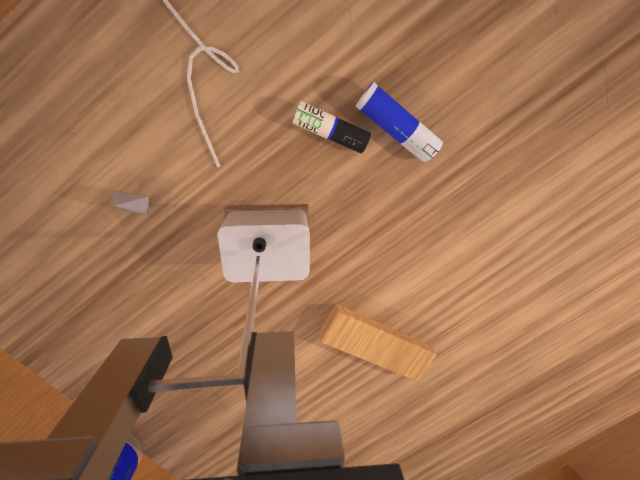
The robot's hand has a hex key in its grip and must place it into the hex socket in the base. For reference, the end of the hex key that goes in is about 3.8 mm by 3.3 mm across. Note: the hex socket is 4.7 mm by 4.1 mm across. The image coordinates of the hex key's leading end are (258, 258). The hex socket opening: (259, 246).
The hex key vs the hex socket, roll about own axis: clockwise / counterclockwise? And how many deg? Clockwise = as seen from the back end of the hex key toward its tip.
Can't tell exactly from this view: somewhere between 28 degrees clockwise and 13 degrees counterclockwise. I'd look again from closer, or from another side.
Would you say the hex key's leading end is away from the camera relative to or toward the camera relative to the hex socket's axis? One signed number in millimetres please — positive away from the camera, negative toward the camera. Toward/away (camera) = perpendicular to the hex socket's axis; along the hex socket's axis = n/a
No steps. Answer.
6
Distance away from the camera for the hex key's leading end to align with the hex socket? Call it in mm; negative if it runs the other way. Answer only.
-6
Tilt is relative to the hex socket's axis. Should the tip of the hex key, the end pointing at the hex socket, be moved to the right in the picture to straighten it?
Yes
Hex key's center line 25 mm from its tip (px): (255, 281)
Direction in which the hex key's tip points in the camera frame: [-0.10, -0.43, 0.90]
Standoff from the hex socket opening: 2 mm
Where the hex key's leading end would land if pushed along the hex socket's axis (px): (258, 256)
